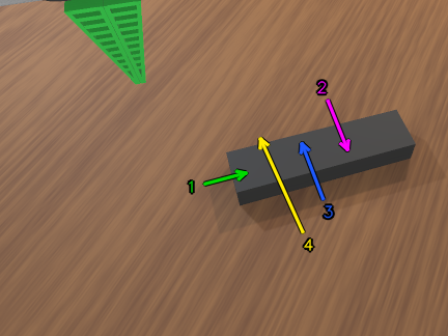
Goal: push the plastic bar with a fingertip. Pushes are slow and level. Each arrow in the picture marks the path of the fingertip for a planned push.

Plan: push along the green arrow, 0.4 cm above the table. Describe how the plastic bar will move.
It slides along with almost no turn.
